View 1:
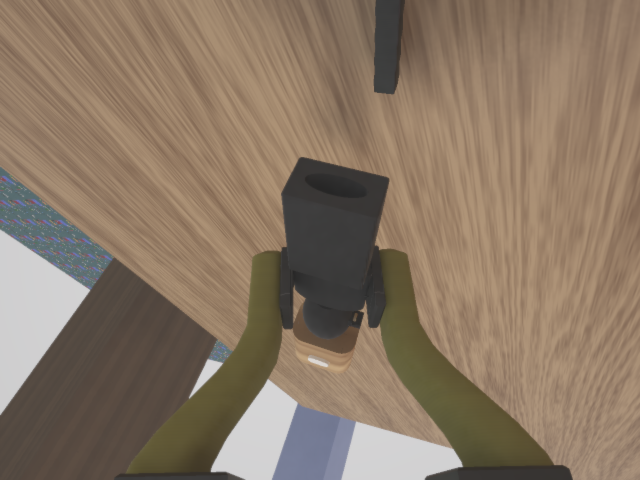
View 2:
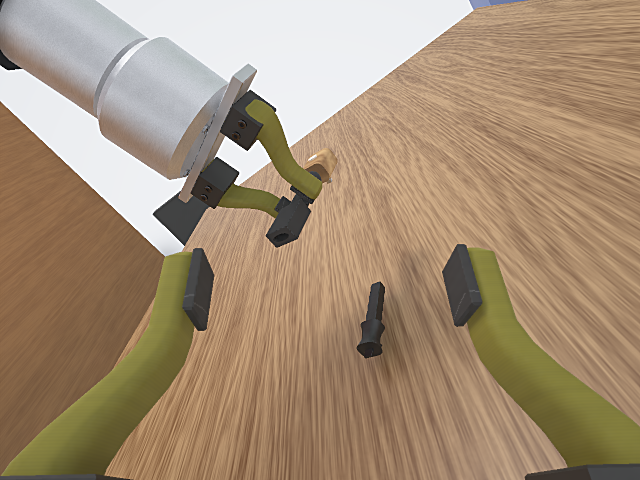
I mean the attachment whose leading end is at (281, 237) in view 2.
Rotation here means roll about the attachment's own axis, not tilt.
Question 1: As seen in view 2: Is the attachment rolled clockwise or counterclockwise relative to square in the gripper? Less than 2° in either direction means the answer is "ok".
clockwise
